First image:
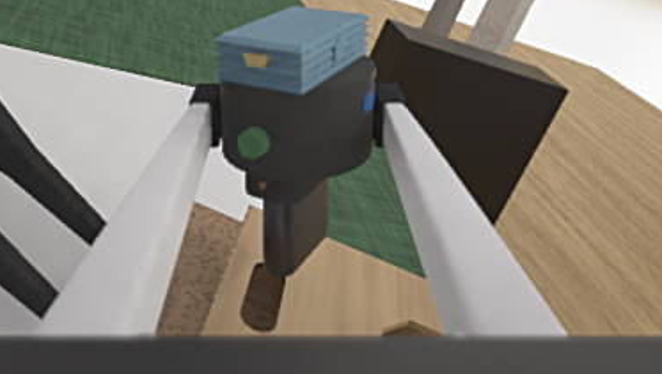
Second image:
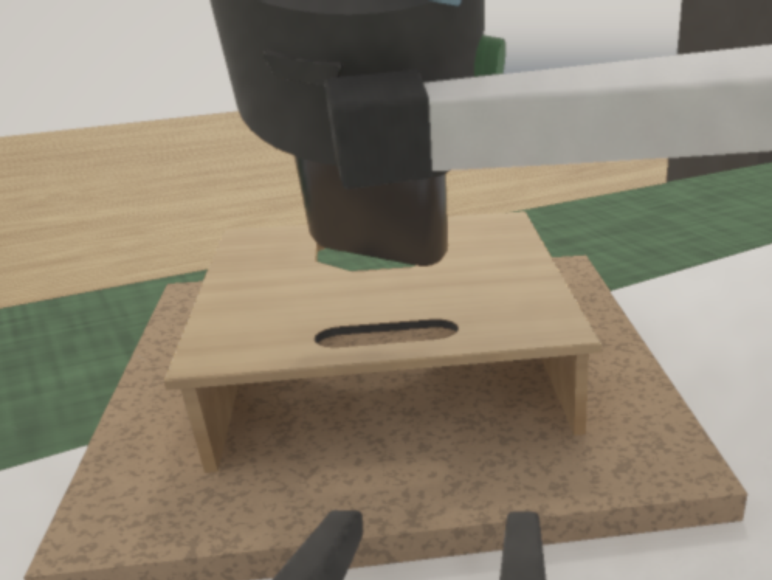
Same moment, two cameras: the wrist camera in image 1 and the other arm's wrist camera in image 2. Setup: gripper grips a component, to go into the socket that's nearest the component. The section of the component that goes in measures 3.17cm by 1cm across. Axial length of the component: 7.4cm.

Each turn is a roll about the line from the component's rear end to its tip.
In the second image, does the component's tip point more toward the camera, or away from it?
Away
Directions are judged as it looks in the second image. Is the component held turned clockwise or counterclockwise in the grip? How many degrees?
28° clockwise
